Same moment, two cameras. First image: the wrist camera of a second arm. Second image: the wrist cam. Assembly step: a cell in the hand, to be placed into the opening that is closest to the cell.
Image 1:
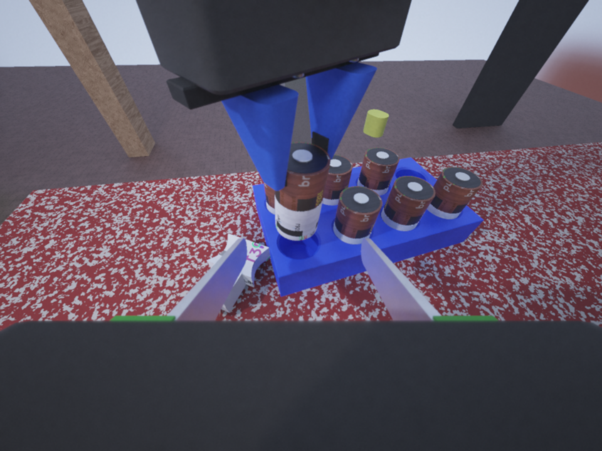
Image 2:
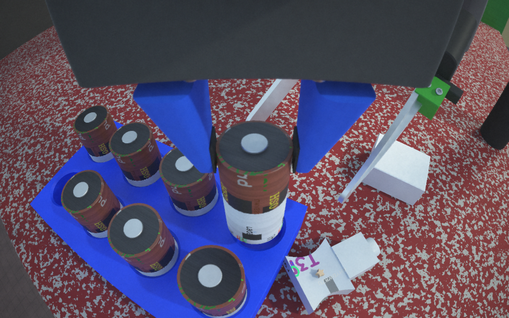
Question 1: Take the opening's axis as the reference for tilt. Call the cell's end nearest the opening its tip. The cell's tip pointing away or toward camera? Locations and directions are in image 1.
away
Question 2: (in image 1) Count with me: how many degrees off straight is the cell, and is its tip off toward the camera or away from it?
3 degrees, away from the camera.
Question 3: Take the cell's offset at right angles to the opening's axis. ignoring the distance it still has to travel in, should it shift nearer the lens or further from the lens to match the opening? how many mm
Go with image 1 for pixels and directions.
nearer the lens, 4 mm
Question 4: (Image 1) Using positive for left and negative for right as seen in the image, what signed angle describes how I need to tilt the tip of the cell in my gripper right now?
-3°
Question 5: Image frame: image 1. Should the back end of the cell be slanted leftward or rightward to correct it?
It should be slanted leftward.
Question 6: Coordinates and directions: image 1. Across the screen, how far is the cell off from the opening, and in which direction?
2 mm to the left
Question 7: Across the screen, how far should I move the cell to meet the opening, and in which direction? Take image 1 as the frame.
2 mm to the right
